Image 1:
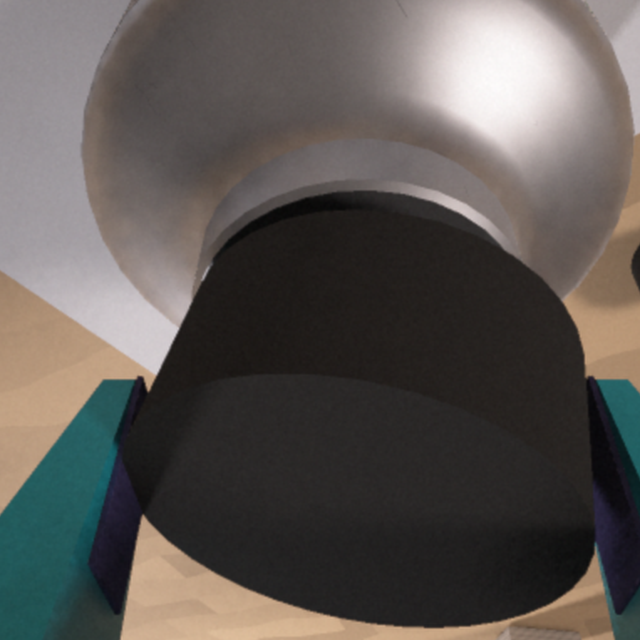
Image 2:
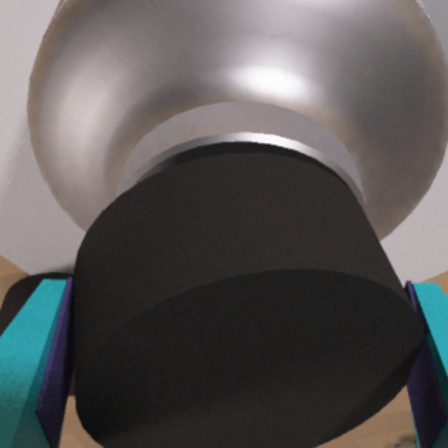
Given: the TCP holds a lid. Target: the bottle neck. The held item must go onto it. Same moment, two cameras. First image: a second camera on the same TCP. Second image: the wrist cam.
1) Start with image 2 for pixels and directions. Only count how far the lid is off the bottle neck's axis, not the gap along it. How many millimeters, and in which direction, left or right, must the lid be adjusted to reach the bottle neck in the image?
3.0 mm, right

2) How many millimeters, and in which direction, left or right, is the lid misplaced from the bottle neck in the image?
3.0 mm, left

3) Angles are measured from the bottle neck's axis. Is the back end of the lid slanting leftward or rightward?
It slants rightward.

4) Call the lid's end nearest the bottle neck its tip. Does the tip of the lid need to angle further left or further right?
Further right
